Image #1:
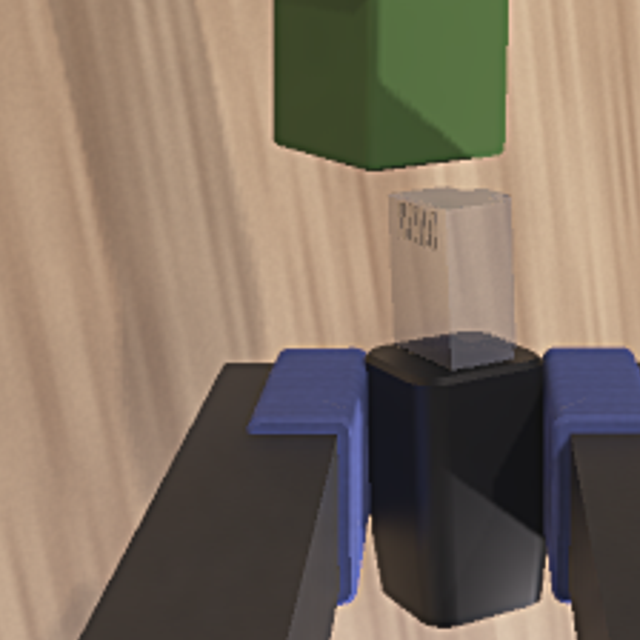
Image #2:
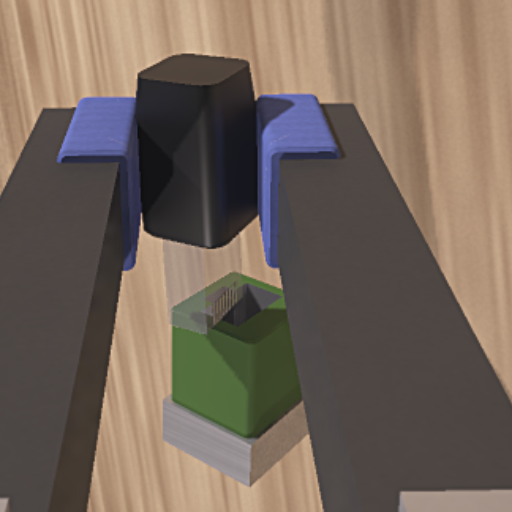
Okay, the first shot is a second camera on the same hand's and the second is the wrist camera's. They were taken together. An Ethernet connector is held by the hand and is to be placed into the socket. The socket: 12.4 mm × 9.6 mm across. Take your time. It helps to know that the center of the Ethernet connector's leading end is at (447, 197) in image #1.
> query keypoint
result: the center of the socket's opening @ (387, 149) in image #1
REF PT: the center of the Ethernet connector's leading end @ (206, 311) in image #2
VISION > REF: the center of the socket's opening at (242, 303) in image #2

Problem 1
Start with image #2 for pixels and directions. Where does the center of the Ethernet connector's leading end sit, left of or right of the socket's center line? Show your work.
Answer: Tip at (206, 311), socket at (242, 303)
Gap along the axis ≈ 3.0 mm
Pushed straight in, it lands at (206, 328)
Its miss has a component of 35.6 px left
Scale that way ≈ 6.34 px/mm
Offset = 35.6 / 6.34 = 5.6 mm
Answer: Left

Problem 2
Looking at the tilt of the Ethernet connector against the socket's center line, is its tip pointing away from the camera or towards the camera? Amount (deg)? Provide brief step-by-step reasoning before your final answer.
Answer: Tip at (206, 311)
30 mm back along its center line: (197, 128)
If it were straight, that would be at (209, 125)
The difference has a component of 2.7 px towards the camera
At about 2.22 px/mm, that's 2.7 / 2.22 = 1.2 mm
Its tail end leans asin(1.2 / 30) = 2° that way, so its tip points away from the camera
Answer: Away, 2°

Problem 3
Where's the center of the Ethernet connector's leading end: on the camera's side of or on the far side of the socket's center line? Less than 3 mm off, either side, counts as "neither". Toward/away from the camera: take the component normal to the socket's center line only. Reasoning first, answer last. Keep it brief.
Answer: Image #2: tip at (206, 311), socket at (242, 303)
Image #1: tip at (447, 197), socket at (387, 149)
Let g be the gap along the axis, d the offset away from image #2's camera, and s the offset to the right in image #2
s ≈ -5.6 mm
In image #2 it looks -1.3 mm out along the axis: 0.87 g + 0.49 d + 0.01 s = -1.3
In image #1 it looks 4.4 mm out along the axis: 0.98 g - 0.18 d = 4.4
Solving: g = 3.0 mm, d = -7.9 mm
Answer: Camera's side

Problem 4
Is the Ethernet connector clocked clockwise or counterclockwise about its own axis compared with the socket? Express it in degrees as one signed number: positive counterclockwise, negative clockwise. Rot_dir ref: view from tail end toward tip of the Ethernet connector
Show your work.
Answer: Across its tip, its midline runs from (181, 304) to (232, 317)
Matched to the socket, that would run from (184, 302) to (229, 320)
So it's rolled about 10° counterclockwise
Answer: +10

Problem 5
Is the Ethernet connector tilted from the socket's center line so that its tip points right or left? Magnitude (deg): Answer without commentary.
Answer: Right, 3°

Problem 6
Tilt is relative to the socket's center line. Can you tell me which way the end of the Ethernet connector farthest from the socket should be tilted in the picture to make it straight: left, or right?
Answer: Right
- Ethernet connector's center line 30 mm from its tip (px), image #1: (457, 504)
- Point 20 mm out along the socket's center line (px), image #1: (384, 346)
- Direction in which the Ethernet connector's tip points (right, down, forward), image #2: [0.05, 0.94, 0.34]
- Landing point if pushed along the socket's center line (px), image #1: (447, 166)

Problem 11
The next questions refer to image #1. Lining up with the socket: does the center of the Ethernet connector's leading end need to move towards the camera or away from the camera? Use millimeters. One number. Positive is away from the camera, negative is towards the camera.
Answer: +7.8
